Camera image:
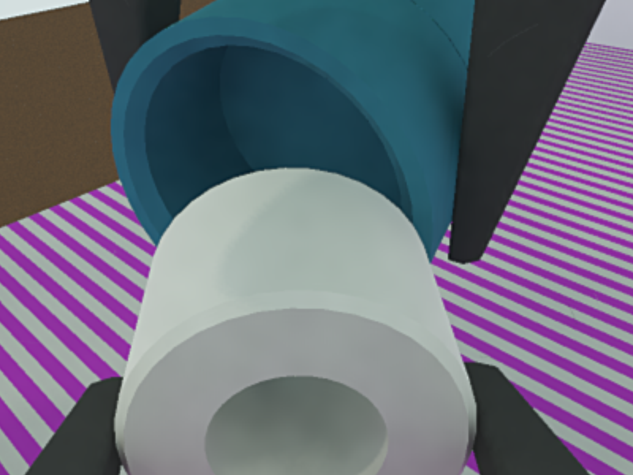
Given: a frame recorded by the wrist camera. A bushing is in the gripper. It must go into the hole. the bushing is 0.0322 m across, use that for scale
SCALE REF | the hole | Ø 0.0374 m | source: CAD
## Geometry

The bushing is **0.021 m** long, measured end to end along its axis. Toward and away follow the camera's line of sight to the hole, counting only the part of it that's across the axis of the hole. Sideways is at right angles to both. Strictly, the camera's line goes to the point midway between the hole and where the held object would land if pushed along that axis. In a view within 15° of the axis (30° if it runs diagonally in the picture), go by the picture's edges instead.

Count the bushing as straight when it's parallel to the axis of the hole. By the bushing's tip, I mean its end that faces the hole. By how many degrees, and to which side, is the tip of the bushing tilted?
22° to the left
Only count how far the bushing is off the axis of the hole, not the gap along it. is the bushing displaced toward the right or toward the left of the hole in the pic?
toward the right
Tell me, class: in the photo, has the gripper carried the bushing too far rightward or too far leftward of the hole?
It has carried it too far rightward.
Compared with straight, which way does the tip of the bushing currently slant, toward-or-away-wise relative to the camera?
Away from the camera
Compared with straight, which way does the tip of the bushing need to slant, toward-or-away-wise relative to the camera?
Toward the camera
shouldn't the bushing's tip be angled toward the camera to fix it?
yes
